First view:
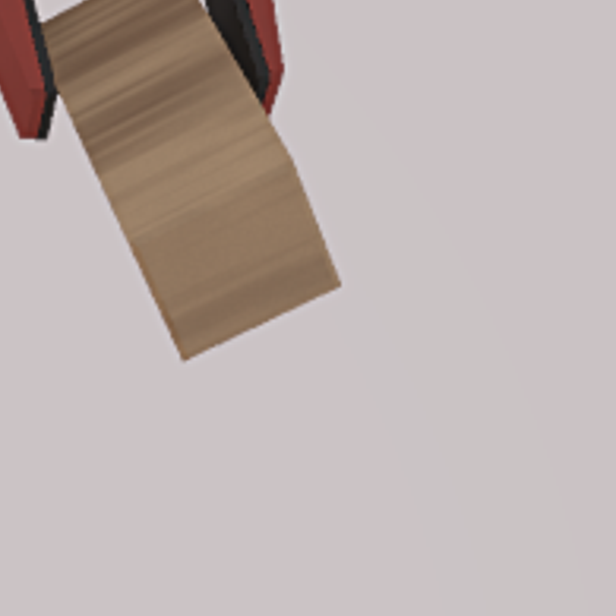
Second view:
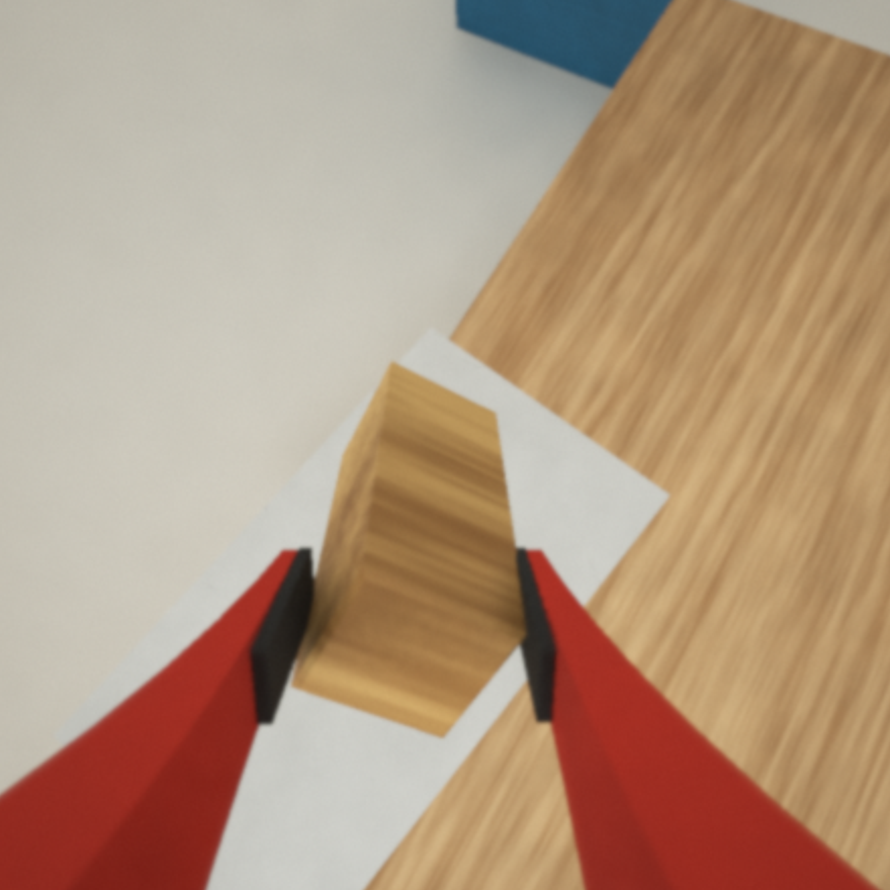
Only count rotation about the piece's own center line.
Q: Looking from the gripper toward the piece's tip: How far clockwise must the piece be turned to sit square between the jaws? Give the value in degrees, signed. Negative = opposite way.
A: -28
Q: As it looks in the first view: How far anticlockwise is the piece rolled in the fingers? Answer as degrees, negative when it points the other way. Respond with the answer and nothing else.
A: 28
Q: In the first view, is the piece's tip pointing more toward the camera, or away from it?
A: toward
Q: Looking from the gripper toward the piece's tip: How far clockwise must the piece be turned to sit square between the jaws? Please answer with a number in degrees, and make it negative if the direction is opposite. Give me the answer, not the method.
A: -28
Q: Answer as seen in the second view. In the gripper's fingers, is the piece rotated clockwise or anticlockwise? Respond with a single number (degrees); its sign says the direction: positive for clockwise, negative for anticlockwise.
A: 28
